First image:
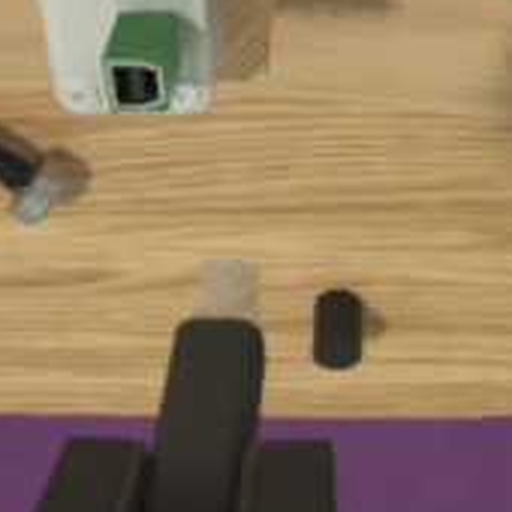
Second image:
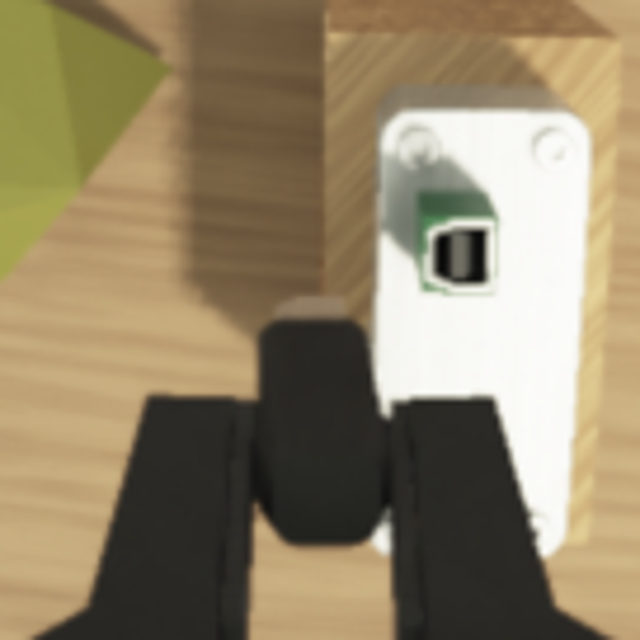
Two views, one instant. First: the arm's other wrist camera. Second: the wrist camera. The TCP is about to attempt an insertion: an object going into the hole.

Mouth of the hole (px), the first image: [136, 85]
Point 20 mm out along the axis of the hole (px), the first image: [114, 160]
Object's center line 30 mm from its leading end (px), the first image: [203, 458]
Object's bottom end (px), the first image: [233, 277]
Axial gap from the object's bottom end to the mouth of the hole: 42 mm
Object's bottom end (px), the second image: [308, 329]
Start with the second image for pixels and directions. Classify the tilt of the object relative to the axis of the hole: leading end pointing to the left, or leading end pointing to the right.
Left
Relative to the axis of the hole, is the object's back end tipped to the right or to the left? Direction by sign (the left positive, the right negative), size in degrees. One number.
-2
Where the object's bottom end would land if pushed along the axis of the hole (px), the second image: [311, 232]
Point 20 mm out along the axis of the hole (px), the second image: [473, 299]
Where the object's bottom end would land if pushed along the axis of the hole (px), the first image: [256, 98]
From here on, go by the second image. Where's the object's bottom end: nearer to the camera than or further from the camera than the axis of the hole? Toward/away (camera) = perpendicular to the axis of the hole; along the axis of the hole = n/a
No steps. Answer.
Nearer
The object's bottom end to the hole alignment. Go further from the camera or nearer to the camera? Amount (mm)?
Further, 6 mm
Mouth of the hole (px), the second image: [460, 256]
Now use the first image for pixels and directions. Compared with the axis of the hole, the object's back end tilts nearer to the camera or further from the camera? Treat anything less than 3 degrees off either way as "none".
none
